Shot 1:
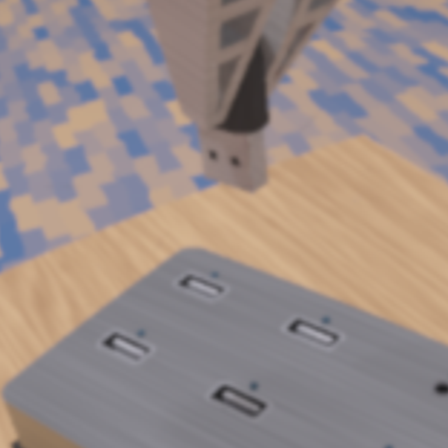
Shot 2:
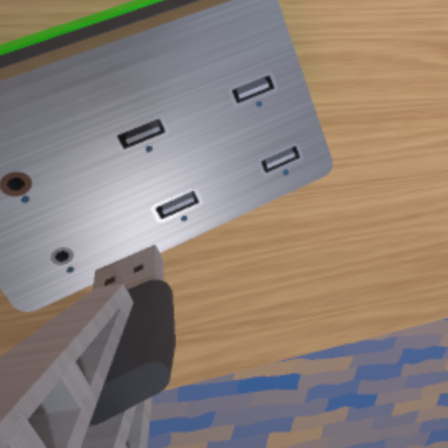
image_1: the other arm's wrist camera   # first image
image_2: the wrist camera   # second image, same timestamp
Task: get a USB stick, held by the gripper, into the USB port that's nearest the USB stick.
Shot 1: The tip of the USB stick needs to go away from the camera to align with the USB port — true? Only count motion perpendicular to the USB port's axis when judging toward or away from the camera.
no
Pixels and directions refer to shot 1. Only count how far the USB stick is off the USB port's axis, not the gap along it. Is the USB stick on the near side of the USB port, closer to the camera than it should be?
No
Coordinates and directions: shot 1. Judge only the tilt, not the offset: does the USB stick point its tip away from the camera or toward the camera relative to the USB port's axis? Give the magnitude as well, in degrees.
toward, 1.0°
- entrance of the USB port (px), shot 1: (238, 400)
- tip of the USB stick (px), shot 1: (236, 181)
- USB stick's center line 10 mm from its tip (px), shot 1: (230, 131)
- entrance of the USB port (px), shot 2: (141, 133)
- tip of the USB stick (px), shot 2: (129, 264)
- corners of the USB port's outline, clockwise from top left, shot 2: (116, 135), (159, 118), (166, 132), (123, 149)
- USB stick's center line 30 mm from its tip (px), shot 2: (122, 392)
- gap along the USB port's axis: 52.0 mm
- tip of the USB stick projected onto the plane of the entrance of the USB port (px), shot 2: (140, 149)
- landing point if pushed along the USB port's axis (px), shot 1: (259, 392)
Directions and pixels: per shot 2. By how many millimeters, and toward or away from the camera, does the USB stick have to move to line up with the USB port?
5.0 mm toward the camera.
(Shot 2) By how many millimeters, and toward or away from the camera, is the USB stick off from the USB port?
5.0 mm away from the camera.
